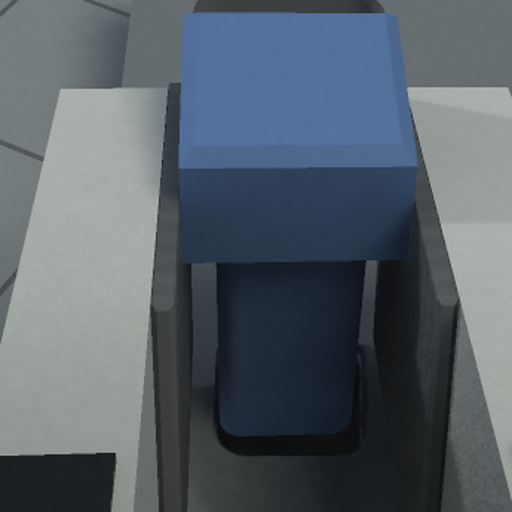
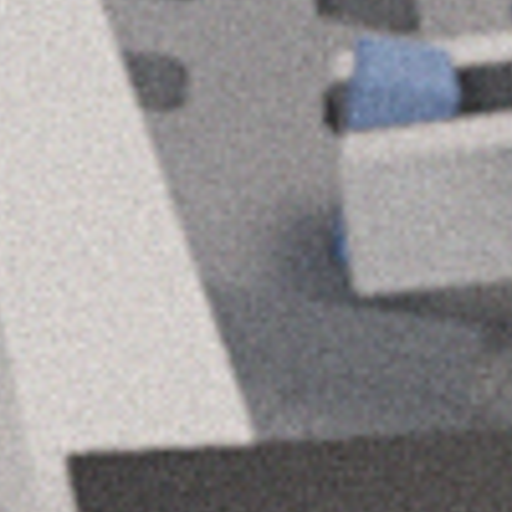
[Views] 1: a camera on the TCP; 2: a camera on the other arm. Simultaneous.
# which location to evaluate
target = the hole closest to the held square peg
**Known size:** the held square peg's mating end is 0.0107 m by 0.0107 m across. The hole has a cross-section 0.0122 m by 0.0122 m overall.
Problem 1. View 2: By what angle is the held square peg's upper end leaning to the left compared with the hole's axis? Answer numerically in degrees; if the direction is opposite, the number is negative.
0
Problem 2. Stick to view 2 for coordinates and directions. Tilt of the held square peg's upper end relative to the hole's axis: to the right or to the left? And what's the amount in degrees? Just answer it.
0°
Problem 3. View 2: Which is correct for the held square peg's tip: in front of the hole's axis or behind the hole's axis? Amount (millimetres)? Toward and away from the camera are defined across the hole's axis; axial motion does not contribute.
in front, 0.7 mm
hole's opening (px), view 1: [291, 390]
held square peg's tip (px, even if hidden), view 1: [284, 383]
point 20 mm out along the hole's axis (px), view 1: [298, 230]
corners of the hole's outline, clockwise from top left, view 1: [220, 331], [362, 332], [368, 453], [215, 453]
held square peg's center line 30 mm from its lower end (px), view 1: [293, 124]
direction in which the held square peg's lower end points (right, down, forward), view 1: [-0.06, 0.71, 0.70]
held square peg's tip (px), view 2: [367, 249]
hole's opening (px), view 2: [370, 248]
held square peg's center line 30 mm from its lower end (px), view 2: [402, 87]
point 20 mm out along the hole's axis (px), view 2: [393, 142]
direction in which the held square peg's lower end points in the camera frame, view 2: [-0.07, 0.88, 0.47]
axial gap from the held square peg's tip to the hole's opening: 0.1 mm
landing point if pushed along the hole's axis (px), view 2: [366, 250]
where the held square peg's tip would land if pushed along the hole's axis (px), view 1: [284, 384]
